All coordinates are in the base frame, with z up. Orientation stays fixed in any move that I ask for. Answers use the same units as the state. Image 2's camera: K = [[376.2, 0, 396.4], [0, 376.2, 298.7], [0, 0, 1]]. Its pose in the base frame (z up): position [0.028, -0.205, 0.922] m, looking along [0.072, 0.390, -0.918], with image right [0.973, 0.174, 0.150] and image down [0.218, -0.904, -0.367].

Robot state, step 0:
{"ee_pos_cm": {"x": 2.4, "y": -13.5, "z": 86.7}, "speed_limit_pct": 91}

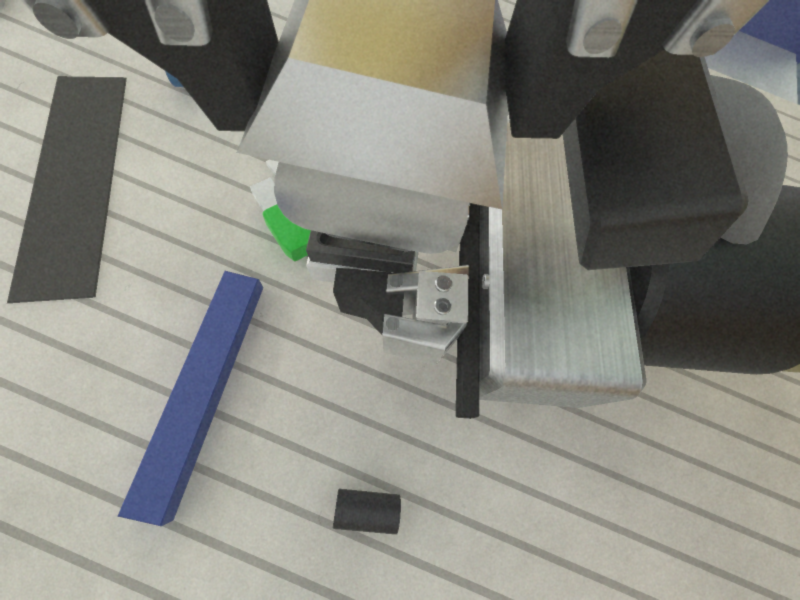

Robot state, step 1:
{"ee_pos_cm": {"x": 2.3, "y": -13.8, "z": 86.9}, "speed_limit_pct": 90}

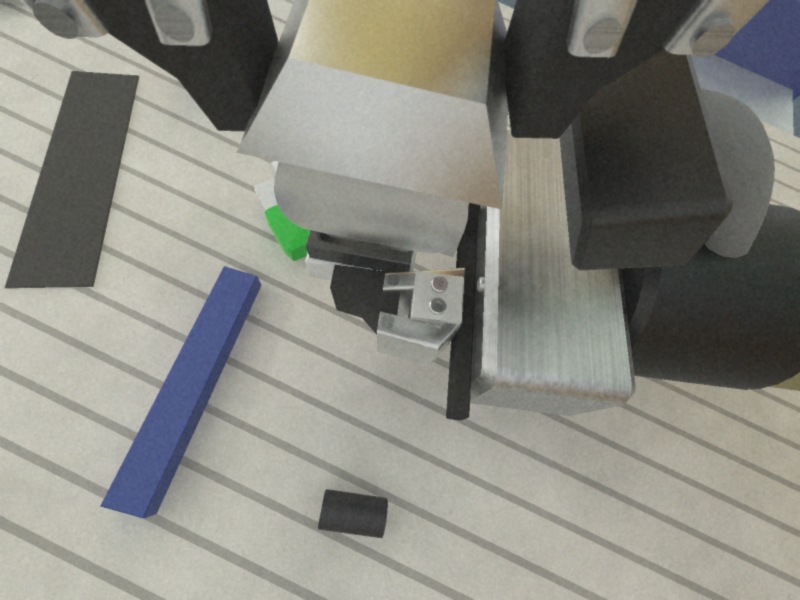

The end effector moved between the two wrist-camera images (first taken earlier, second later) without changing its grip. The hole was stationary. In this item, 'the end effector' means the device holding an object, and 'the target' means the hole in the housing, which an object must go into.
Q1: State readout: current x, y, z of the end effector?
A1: {"x": 2.3, "y": -13.8, "z": 86.9}
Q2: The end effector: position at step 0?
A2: {"x": 2.4, "y": -13.5, "z": 86.7}
